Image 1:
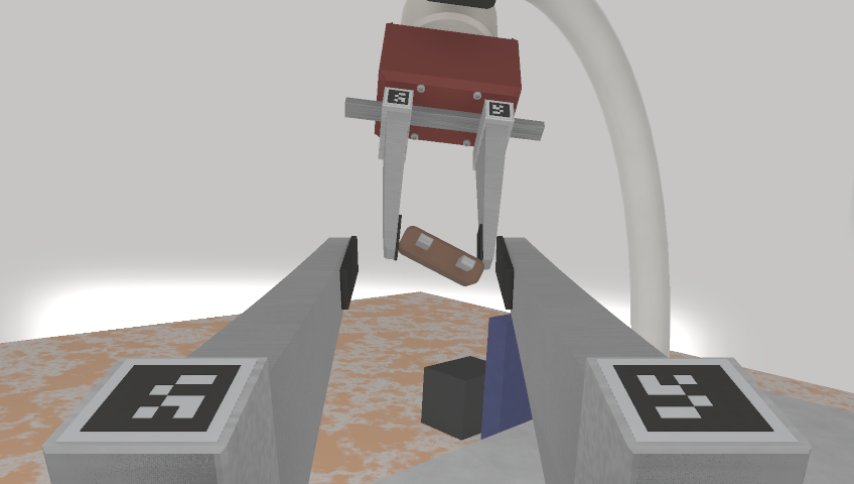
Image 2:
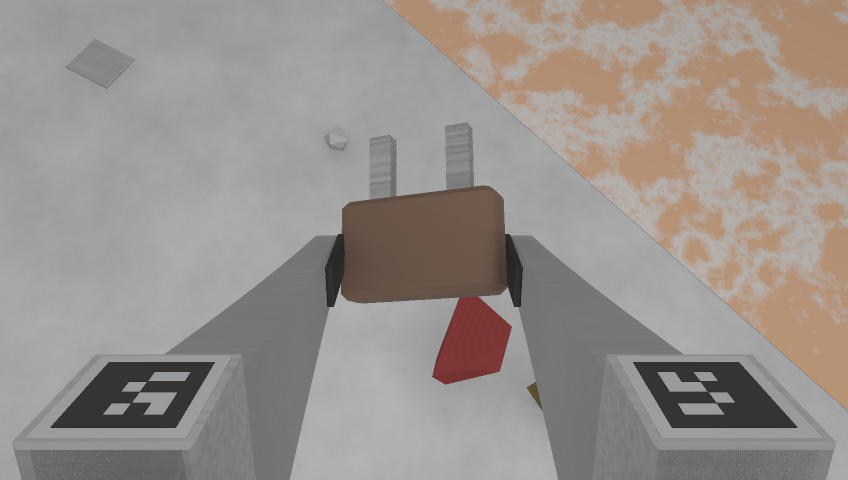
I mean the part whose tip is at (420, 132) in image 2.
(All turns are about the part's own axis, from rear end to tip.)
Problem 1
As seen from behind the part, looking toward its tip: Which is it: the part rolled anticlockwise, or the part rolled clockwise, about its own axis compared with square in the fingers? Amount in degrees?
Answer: 21° anticlockwise
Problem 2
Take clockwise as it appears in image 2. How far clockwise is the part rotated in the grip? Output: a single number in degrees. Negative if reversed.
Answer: -21
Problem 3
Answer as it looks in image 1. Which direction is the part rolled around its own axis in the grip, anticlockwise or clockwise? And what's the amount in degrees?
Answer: 21° clockwise
